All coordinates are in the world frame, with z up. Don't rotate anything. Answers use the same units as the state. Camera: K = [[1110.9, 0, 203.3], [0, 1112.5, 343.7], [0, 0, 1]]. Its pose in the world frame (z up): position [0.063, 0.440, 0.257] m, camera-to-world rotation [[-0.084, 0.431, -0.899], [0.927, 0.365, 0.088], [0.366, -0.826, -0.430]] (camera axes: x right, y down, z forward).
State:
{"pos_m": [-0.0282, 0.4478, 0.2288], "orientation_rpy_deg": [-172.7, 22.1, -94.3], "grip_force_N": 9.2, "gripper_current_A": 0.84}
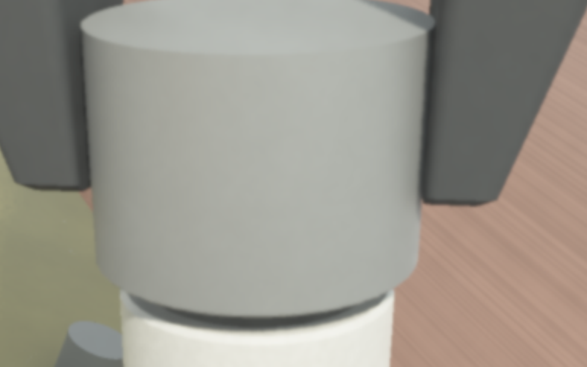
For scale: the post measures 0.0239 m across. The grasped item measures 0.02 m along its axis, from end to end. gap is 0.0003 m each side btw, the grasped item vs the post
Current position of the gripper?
[-0.0282, 0.4478, 0.2288]
